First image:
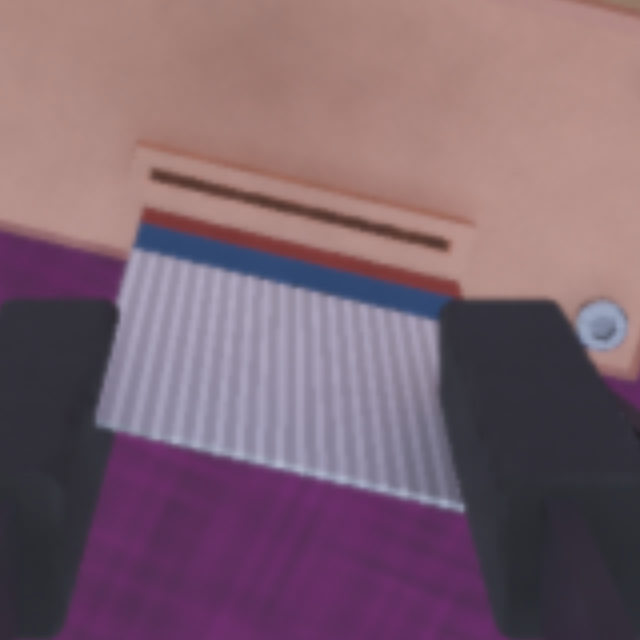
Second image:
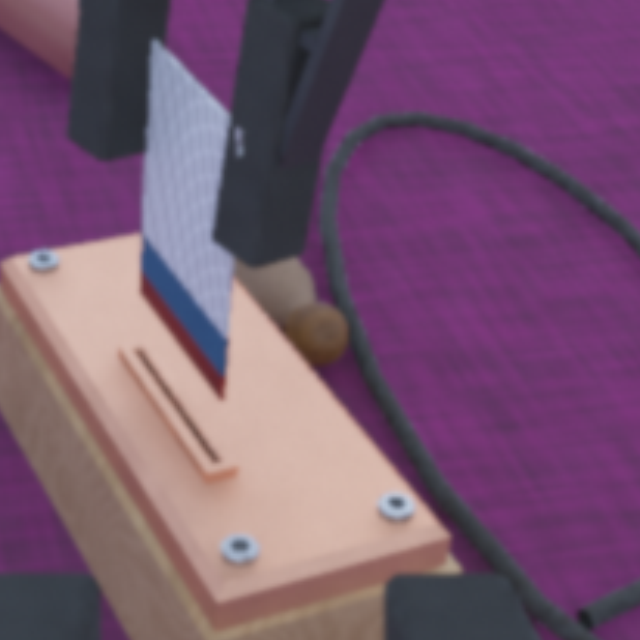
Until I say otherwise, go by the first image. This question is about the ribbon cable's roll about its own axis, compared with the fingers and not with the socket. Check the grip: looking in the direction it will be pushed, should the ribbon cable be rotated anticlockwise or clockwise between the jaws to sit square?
It should be rotated anticlockwise between the jaws.
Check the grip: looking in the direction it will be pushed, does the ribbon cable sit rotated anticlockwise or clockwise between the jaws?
It sits rotated clockwise between the jaws.
